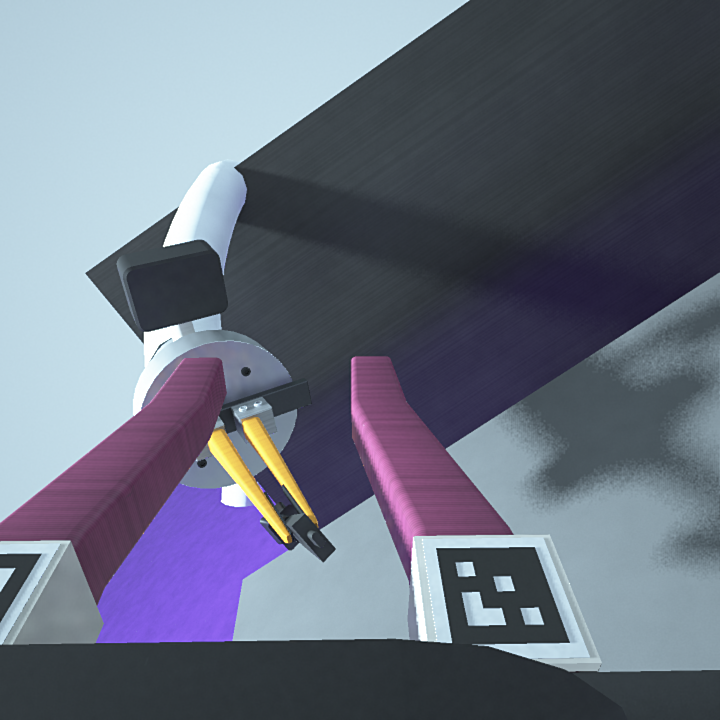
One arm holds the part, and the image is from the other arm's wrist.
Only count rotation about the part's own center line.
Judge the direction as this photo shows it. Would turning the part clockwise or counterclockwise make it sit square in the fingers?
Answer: clockwise

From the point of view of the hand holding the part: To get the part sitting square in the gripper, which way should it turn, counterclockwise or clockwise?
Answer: counterclockwise
